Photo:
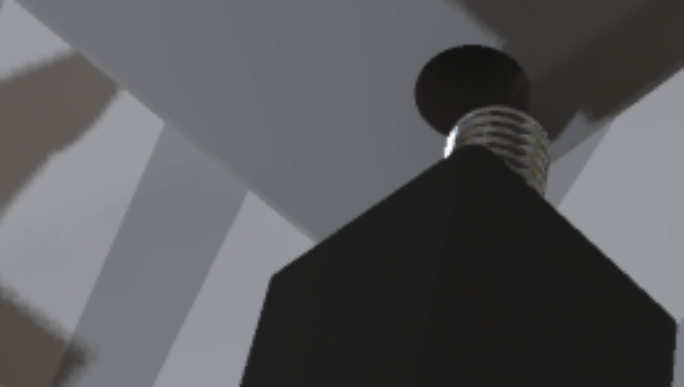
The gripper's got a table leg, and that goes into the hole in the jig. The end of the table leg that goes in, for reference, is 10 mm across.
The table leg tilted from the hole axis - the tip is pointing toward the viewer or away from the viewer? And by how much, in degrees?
toward, 3°

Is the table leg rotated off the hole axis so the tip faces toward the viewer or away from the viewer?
toward

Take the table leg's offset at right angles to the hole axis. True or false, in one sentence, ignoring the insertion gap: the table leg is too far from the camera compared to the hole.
True, it is too far from the camera.

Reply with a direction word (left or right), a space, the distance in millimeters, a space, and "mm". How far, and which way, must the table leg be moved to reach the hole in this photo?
left 3 mm

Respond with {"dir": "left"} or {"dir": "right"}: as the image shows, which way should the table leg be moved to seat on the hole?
{"dir": "left"}

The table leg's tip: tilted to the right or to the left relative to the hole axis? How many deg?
right, 5°

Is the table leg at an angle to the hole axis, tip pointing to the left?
no
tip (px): (500, 144)
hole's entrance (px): (472, 94)
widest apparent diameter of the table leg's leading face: 101 px
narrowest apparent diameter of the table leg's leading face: 79 px
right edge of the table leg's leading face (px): (550, 149)
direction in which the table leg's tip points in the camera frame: [0.17, -0.65, 0.74]
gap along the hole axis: 2 mm
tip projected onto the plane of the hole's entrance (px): (500, 132)
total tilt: 6°
